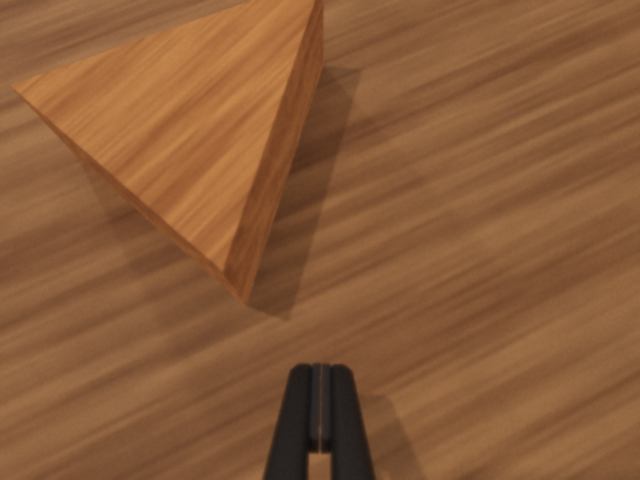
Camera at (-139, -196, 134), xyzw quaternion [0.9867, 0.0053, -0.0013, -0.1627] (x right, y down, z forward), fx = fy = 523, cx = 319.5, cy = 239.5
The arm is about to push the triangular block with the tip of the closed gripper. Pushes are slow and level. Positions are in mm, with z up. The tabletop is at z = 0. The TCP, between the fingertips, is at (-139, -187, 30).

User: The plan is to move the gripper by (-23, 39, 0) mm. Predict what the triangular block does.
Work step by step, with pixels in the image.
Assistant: The push goes from (321, 370) to (218, 183).
In the image, it goes mostly up.
The center of mass is at (204, 139). Projected to the push's height, it's at (192, 110).
The push's line passes left of the center of mass.
Pushing up, left of the center of mass, turns it clockwise.
Answer: It slides, and turns clockwise by about 15° (seen from above).
